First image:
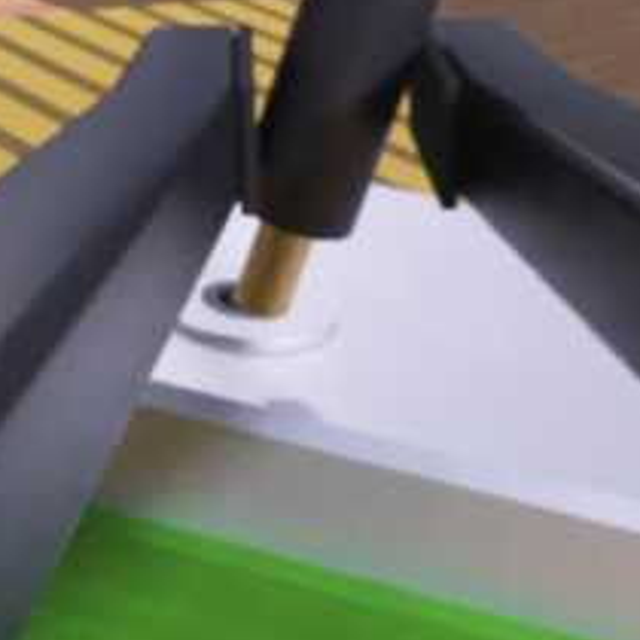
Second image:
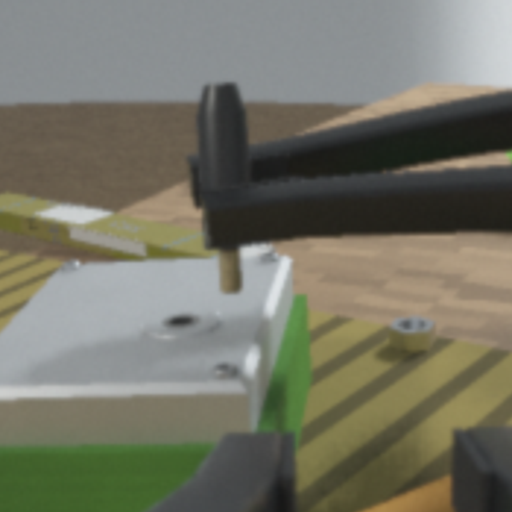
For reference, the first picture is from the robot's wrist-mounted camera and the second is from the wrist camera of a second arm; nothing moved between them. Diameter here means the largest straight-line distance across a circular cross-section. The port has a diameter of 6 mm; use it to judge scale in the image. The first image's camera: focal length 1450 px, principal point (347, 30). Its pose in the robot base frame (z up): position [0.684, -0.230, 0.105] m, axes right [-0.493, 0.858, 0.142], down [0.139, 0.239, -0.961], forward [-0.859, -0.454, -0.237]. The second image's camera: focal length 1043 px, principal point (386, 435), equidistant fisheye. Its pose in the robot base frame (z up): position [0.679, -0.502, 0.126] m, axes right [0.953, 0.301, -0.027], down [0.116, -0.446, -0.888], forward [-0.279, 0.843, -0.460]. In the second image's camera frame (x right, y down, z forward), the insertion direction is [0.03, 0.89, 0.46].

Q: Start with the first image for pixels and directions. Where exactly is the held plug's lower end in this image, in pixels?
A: (258, 310)
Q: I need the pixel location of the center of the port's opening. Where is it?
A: (245, 299)
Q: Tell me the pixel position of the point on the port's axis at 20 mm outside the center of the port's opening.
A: (269, 118)
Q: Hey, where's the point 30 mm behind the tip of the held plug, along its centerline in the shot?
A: (361, 24)
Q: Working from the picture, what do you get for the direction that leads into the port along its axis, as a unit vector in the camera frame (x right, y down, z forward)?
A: [-0.14, 0.96, 0.24]
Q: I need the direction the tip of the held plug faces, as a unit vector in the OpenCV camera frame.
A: [-0.32, 0.91, 0.26]
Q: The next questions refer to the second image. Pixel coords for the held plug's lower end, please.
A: (231, 293)
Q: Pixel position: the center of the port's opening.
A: (181, 320)
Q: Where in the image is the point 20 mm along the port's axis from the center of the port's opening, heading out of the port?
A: (172, 239)
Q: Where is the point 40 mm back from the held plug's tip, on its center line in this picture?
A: (222, 122)
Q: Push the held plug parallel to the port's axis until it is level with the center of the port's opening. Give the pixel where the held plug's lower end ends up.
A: (233, 312)
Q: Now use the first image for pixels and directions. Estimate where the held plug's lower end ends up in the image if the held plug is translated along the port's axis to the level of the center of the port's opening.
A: (251, 356)
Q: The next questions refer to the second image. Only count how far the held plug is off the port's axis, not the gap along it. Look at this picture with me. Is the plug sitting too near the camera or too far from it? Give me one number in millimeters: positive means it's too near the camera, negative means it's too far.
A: -1.8 mm
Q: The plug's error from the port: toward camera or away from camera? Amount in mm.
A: Away from camera, 1.8 mm.
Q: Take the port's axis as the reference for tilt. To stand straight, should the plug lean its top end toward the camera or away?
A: toward
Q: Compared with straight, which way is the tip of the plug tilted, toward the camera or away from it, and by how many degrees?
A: Toward the camera, 11°
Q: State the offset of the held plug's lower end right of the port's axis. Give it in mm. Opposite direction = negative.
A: +12.6
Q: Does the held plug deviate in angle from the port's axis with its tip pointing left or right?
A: Left
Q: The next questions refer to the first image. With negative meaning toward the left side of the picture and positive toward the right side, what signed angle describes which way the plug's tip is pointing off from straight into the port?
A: -11°
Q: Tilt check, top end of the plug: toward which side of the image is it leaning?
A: Right
